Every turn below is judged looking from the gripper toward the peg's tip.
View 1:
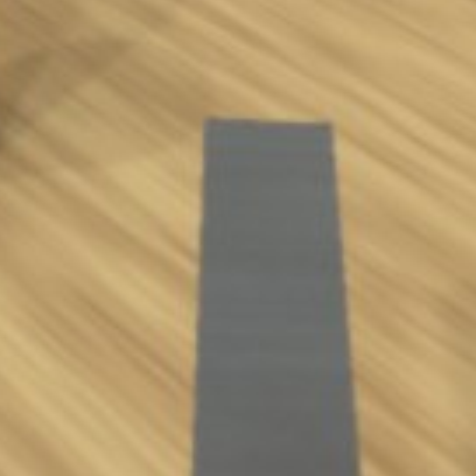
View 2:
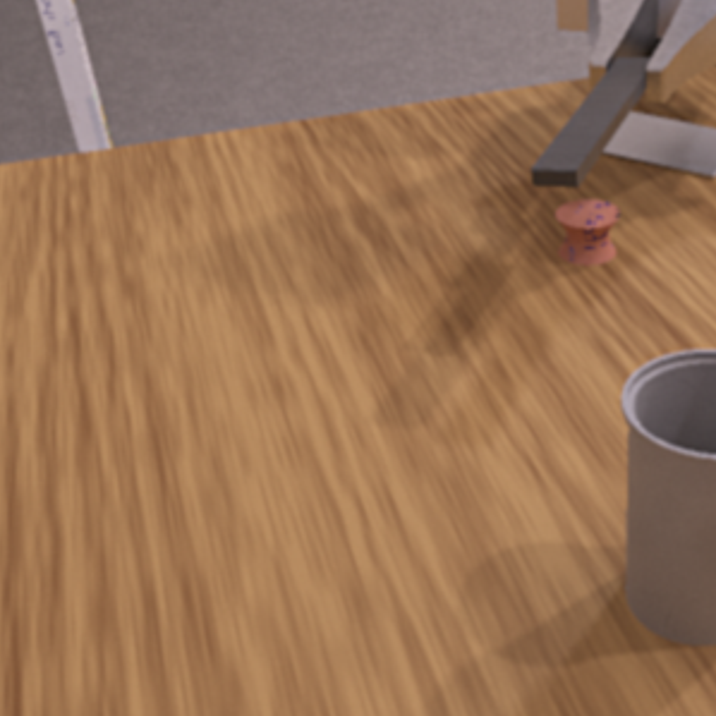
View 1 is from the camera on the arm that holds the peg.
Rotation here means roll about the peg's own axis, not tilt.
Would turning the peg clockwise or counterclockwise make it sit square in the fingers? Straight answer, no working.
Counterclockwise
